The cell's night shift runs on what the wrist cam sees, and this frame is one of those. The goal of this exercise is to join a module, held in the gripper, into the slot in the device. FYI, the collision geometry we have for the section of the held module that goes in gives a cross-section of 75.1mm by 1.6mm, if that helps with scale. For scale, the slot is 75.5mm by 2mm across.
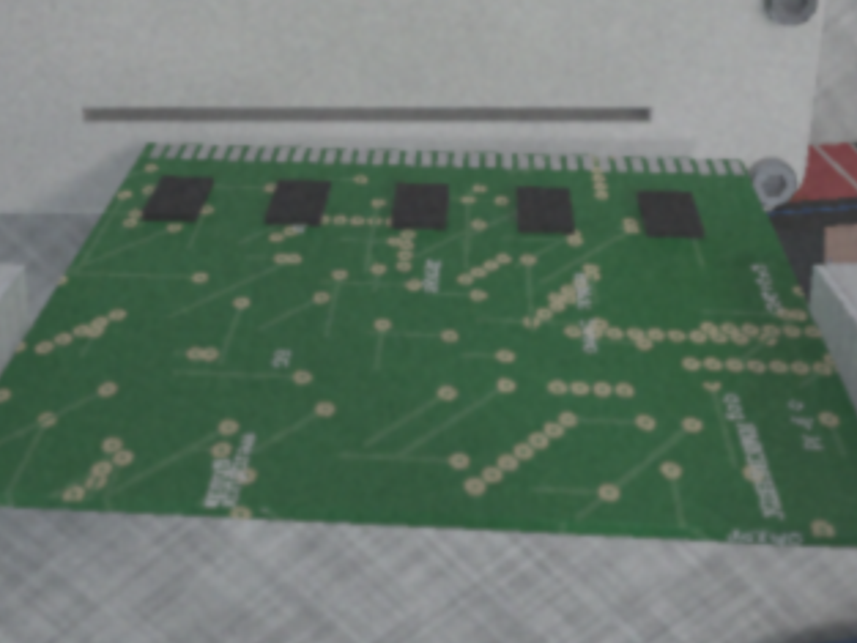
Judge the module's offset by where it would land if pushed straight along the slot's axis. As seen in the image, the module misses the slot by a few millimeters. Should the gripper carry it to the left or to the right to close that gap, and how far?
To the left, 8.9 mm

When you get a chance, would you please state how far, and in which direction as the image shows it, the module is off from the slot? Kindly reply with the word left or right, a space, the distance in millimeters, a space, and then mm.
right 8.9 mm

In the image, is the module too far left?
No

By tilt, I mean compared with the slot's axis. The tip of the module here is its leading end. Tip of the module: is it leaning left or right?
Right.

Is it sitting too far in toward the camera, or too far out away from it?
Too far out away from it

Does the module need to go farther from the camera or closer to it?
Closer to the camera, by 2.9 mm.

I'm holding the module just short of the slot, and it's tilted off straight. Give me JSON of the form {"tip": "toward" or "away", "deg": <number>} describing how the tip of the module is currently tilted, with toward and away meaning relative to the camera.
{"tip": "toward", "deg": 6}
